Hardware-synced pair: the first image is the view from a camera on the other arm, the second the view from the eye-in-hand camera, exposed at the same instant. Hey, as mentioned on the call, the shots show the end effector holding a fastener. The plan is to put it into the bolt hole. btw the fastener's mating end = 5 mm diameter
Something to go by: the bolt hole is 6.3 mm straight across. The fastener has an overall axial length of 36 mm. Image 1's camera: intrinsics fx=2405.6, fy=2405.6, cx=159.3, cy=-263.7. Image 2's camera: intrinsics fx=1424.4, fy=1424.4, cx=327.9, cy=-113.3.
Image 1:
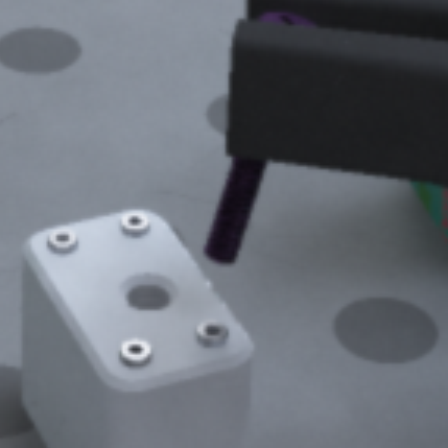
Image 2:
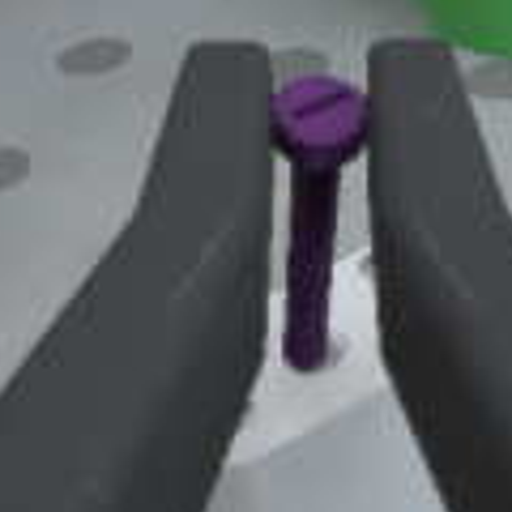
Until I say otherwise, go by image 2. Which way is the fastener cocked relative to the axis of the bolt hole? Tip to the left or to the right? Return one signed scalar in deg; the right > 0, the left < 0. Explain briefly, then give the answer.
Tip at (304, 354)
30 mm back along its center line: (317, 151)
If it were straight, that would be at (268, 112)
The difference has a component of 41.9 px to the right
At about 10.2 px/mm, that's 41.9 / 10.2 = 4.1 mm
Its rear end leans asin(4.1 / 30) = 8° that way, so its tip points to the left
Final answer: -8
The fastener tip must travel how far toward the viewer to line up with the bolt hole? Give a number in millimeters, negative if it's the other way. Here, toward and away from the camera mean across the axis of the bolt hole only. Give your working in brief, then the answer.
Image 2: tip at (304, 354), bolt hole at (312, 349)
Image 1: tip at (219, 256), bolt hole at (148, 291)
Let g be the gap along the axis, d the offset away from image 2's camera, and s the offset to the right in image 2
s ≈ -1.0 mm
In image 2 it looks -0.3 mm out along the axis: 0.78 g + 0.63 d = -0.3
In image 1 it looks 9.7 mm across the axis (right is positive): -1.0 d + 0.04 s = 9.7
Solving: g = 7.5 mm, d = -9.7 mm
Final answer: -9.7
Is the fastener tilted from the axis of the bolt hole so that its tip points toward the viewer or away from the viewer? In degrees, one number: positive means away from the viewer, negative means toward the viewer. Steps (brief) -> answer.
If it were straight, the fastener would be seen about 51° from end-on
It's seen about 38° from end-on
Its rear end leans 51 - 38 = 13° toward the viewer, so its tip points away from the viewer
Final answer: 13
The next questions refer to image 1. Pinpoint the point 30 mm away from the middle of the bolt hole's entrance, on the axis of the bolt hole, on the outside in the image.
(154, 111)
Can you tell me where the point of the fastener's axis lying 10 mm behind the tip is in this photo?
(239, 194)
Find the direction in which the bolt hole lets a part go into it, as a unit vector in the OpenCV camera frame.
[-0.03, 0.91, 0.41]
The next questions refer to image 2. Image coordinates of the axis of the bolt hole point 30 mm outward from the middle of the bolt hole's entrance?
(280, 126)
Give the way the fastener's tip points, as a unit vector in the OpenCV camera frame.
[-0.05, 0.83, 0.56]
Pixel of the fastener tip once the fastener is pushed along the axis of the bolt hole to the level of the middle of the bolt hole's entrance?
(312, 409)
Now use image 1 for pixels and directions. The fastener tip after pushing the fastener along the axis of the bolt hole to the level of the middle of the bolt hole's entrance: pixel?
(217, 300)
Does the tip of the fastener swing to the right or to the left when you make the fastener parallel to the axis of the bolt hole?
right
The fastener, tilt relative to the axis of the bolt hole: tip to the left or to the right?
left
